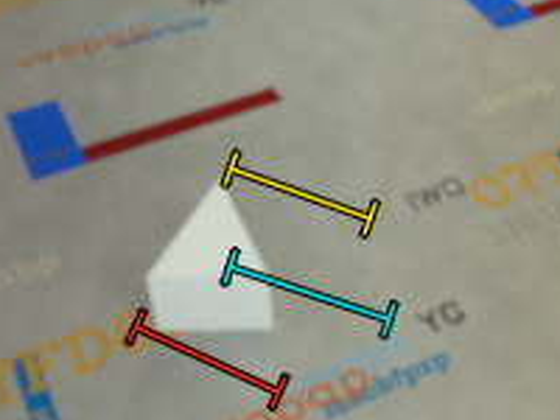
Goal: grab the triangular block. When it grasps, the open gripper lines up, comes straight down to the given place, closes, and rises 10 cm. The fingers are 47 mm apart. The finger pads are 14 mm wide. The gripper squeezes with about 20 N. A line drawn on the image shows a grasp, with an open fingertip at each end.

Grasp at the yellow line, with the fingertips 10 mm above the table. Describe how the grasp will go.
The fingers miss it, and close on air.
